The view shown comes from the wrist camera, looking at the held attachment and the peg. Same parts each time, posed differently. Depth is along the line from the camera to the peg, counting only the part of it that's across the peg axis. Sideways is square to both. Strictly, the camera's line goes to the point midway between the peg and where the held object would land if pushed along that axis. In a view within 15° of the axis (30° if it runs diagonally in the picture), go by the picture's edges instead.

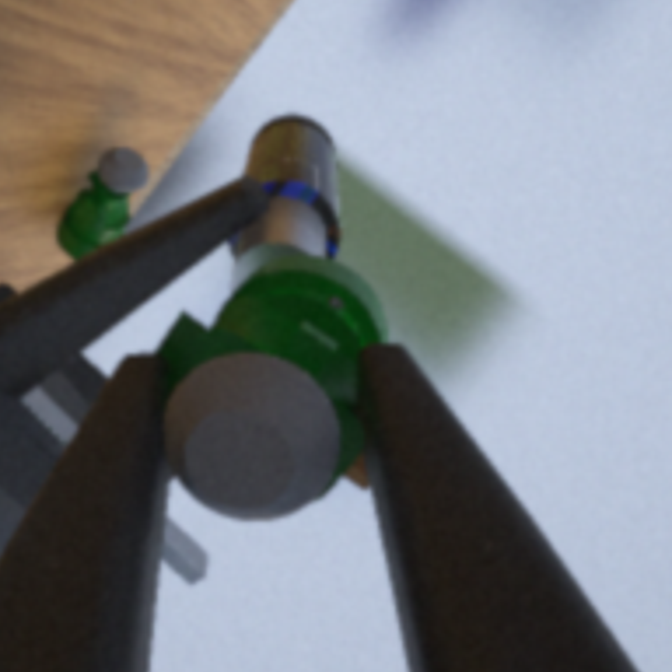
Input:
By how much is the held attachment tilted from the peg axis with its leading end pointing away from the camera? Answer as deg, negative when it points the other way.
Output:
9
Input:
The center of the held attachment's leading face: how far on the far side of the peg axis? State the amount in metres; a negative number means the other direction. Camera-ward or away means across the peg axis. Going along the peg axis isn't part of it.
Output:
0.000
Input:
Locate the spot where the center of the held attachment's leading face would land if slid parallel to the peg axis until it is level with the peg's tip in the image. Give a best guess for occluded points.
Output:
[307, 287]
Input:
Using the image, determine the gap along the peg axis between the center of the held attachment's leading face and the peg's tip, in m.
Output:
0.020

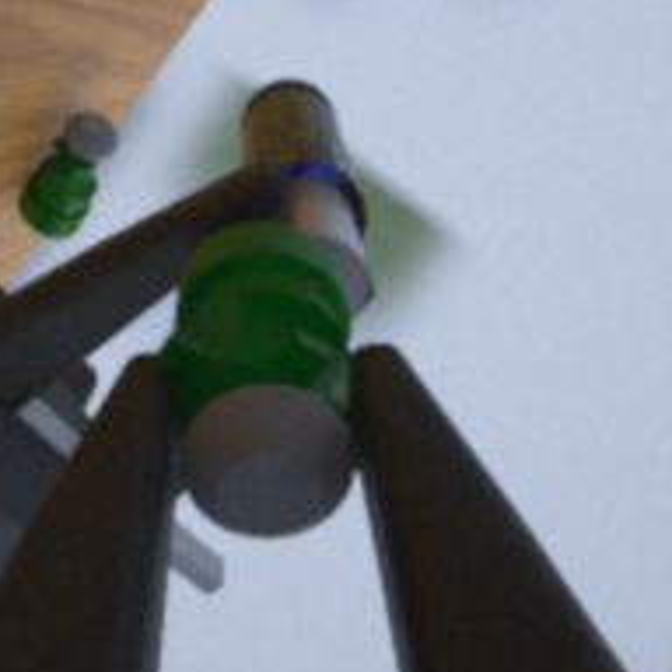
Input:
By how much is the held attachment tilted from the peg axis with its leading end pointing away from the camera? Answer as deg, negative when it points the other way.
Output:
0
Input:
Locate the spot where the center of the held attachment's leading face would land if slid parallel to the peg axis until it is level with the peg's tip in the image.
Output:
[260, 289]
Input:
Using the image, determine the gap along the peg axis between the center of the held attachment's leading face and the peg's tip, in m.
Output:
0.003

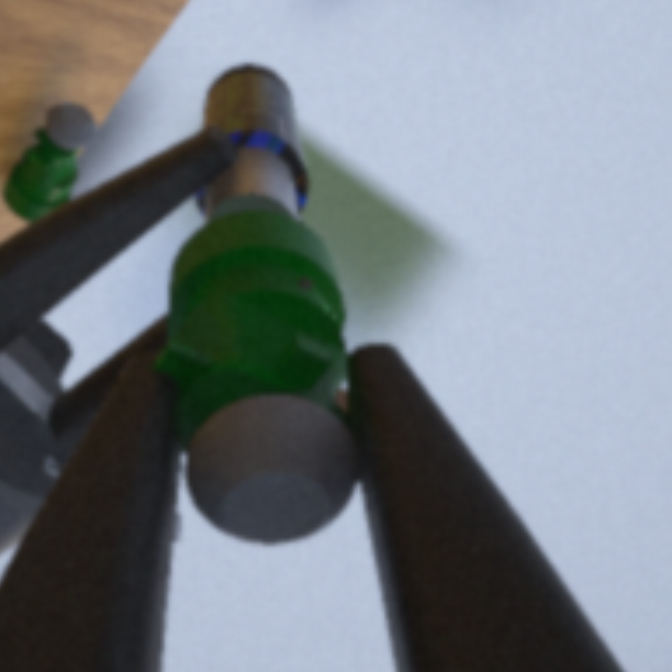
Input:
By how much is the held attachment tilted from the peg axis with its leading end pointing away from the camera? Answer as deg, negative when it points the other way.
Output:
-6
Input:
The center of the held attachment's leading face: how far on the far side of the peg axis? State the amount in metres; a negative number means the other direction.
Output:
0.000
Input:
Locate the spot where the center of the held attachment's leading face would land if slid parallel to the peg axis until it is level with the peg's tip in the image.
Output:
[251, 238]
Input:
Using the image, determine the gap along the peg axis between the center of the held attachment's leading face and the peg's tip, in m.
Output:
0.019

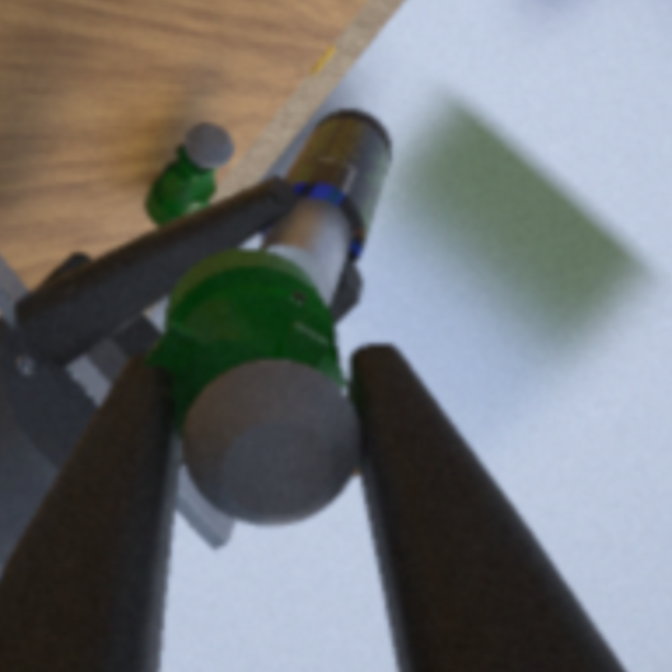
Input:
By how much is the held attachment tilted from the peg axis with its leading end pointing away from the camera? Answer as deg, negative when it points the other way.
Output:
16
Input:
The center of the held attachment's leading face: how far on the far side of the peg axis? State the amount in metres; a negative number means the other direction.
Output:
-0.007
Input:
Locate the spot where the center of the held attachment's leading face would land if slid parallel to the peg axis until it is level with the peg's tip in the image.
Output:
[283, 253]
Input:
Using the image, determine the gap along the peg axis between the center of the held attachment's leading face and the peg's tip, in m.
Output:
0.031

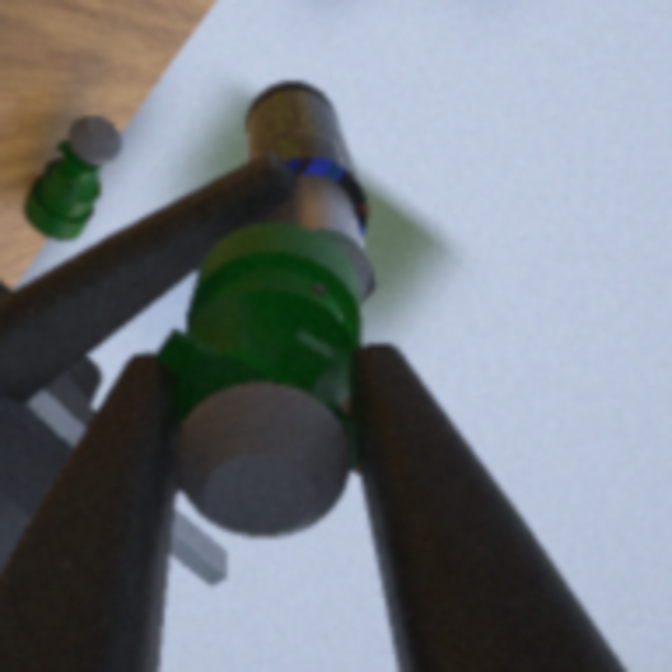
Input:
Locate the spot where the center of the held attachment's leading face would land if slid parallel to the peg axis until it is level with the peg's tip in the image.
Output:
[275, 278]
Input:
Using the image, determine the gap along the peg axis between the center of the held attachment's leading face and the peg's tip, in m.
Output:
0.008

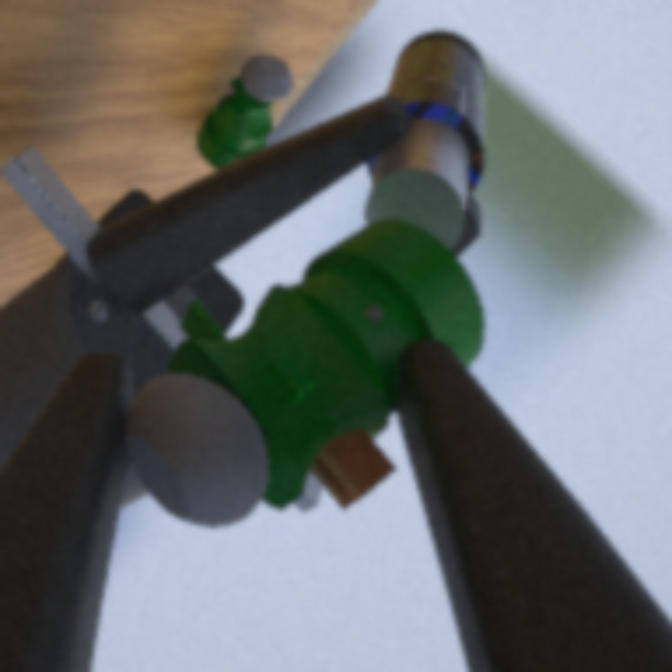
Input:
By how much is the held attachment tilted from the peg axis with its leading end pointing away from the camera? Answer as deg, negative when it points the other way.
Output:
-12
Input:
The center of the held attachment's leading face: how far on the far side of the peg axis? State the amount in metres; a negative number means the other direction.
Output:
0.003
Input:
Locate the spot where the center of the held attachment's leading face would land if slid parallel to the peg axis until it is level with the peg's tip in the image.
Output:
[425, 232]
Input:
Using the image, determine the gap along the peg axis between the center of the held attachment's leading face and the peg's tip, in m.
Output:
0.024

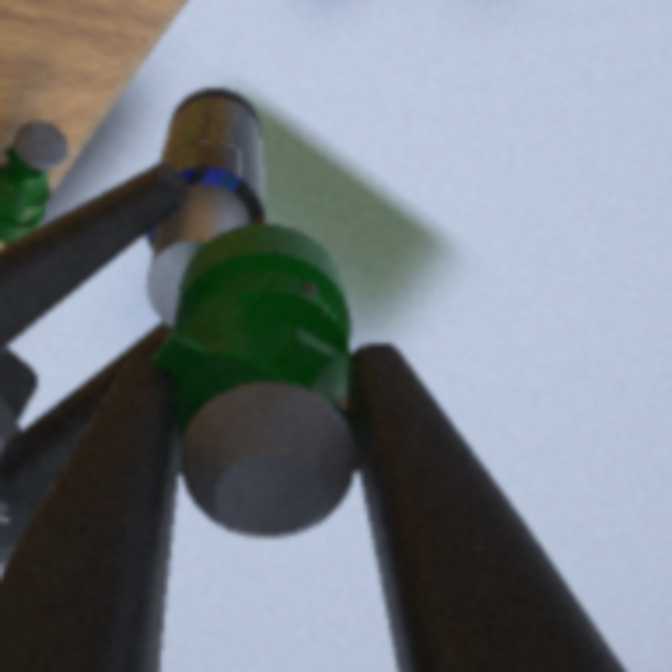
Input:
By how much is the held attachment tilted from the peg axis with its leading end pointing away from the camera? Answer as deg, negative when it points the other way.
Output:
0
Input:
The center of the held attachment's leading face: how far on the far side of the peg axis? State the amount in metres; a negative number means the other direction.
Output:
-0.001
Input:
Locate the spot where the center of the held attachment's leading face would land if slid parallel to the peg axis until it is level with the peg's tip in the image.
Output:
[260, 283]
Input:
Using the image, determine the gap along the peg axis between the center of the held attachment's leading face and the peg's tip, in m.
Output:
0.006
